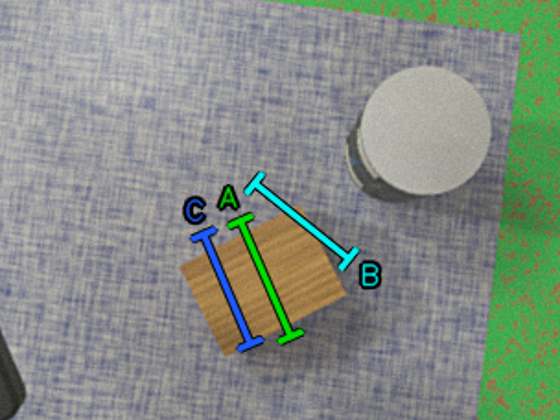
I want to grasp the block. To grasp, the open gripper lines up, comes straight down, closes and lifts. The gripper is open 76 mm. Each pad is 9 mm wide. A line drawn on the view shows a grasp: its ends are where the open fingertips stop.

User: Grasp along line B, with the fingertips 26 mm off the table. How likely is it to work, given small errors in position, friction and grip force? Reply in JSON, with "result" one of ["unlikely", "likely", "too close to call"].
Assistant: {"result": "unlikely"}
